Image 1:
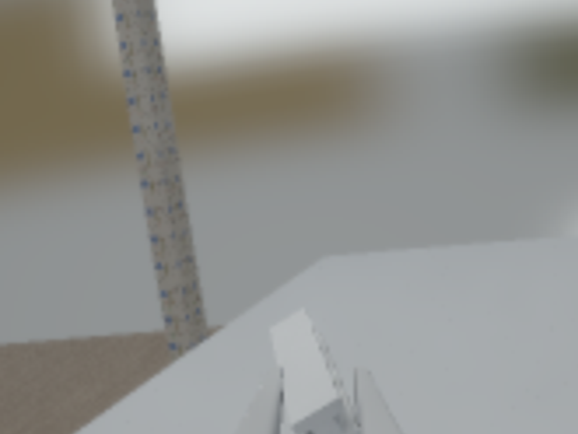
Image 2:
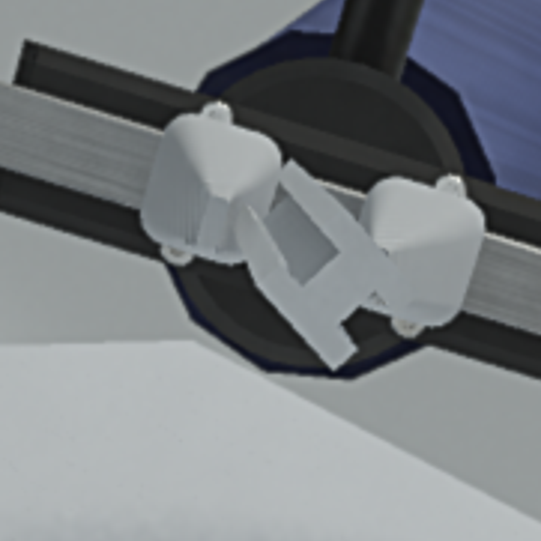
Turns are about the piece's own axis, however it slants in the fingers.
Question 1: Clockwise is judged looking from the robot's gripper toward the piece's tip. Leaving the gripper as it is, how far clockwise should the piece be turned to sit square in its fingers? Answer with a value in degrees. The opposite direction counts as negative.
+30.9

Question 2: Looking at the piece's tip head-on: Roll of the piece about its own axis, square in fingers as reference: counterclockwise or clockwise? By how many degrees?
30.9° clockwise

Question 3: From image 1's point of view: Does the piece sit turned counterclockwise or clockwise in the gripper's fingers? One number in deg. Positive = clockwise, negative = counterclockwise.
-30.9

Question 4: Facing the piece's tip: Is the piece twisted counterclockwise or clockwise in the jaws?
Clockwise

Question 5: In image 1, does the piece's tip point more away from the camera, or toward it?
Away

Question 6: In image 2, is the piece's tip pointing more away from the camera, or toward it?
Toward
